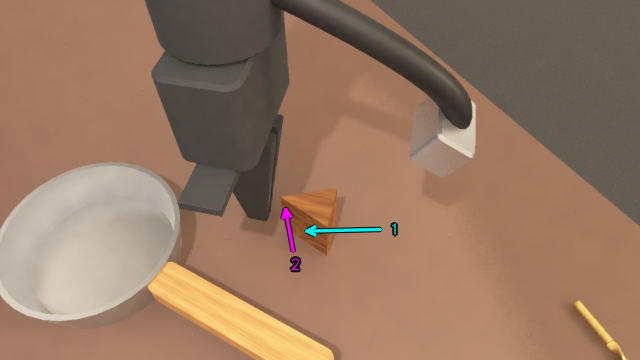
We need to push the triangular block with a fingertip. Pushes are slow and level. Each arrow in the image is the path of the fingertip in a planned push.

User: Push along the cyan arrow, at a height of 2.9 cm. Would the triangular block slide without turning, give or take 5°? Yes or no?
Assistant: No
